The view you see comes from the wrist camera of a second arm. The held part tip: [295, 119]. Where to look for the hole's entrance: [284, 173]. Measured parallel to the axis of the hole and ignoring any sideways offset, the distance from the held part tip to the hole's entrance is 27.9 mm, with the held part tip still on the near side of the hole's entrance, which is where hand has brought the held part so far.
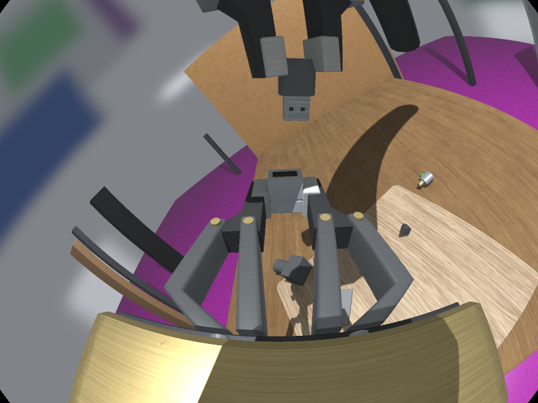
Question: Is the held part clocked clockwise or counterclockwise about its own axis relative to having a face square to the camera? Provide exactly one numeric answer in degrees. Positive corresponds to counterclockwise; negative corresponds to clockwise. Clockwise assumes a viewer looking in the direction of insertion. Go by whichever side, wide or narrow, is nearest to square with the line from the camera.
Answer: 11

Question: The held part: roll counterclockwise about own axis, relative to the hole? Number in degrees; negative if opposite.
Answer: 6

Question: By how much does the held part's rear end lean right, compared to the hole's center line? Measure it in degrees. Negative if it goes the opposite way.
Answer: 4

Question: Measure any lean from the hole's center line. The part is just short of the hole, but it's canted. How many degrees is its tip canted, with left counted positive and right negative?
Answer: +4°

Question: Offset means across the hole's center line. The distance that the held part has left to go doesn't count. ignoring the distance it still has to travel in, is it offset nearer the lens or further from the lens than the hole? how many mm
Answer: further from the lens, 4 mm
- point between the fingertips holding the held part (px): [298, 72]
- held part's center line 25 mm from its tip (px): [297, 67]
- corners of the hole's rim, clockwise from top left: [272, 172], [296, 170], [297, 176], [272, 177]
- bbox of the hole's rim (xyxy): [272, 170, 297, 177]
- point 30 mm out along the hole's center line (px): [281, 117]
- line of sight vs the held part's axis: 75°
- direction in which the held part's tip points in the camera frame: [0.02, 0.79, 0.62]
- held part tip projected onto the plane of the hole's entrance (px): [297, 170]
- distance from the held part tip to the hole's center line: 7 mm
